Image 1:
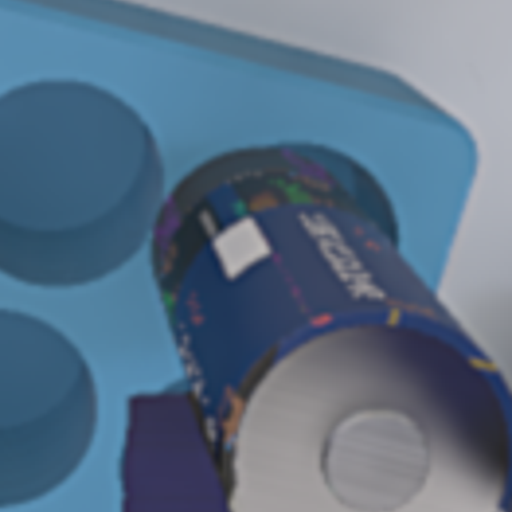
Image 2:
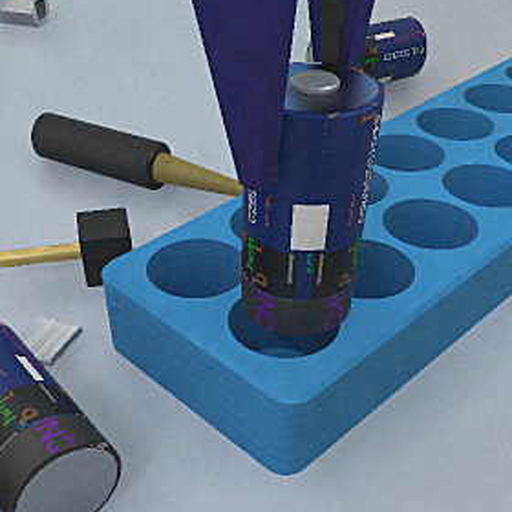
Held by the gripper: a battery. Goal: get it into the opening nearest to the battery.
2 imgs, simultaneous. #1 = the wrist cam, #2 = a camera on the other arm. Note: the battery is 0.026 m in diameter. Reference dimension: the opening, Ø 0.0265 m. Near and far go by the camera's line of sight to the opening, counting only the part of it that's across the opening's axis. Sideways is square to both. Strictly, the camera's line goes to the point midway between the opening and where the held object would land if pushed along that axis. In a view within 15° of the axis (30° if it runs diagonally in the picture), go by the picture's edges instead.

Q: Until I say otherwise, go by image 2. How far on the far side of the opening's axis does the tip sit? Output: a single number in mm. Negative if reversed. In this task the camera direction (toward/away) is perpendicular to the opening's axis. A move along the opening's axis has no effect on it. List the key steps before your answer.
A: Image 2: tip at [295, 300], opening at [283, 320]
Image 1: tip at [256, 249], opening at [292, 246]
Let g be the gap along the axis, d the offset away from image 2's camera, and s the offset to the right in image 2
s ≈ 2.4 mm
In image 2 it looks 4.8 mm out along the axis: 0.77 g + 0.64 d - 0.01 s = 4.8
In image 1 it looks -4.0 mm across the axis (right is positive): -0.99 d + 0.16 s = -4.0
Solving: g = 2.6 mm, d = 4.4 mm
Answer: +4.4

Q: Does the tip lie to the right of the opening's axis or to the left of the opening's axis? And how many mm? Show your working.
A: Tip at [295, 300], opening at [283, 320]
Gap along the axis ≈ 2.6 mm
Pushed straight in, it lands at [294, 309]
Its miss has a component of 10.3 px right
Scale that way ≈ 4.22 px/mm
Offset = 10.3 / 4.22 = 2.4 mm
Answer: 2.4 mm right
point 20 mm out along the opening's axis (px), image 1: [333, 309]
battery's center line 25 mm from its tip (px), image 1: [304, 334]
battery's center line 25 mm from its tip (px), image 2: [303, 206]
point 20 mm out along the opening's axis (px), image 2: [288, 248]
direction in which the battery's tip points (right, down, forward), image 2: [0.01, 0.71, 0.71]
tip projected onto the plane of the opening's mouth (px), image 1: [252, 242]

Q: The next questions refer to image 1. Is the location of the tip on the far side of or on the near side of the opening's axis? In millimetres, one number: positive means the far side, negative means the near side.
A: -3.0
